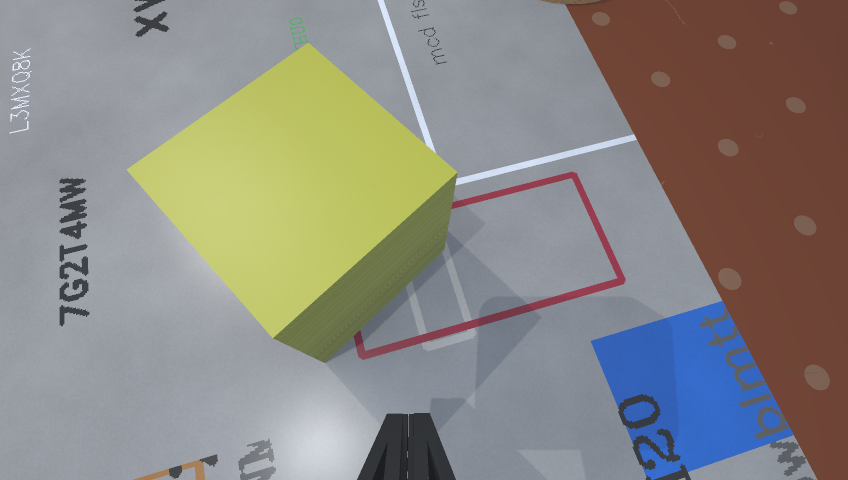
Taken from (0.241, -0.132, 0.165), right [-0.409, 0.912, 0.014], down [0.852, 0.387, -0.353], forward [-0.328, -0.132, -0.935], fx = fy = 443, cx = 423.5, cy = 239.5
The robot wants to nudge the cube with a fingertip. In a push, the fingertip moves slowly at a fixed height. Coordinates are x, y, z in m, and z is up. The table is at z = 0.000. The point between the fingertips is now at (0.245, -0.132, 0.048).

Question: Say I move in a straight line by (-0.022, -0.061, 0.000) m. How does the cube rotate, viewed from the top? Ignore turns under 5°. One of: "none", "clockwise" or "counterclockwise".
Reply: clockwise

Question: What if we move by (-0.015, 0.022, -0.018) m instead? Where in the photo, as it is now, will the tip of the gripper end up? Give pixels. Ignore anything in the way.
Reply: (502, 403)

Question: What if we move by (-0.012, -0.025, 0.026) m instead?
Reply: (322, 314)
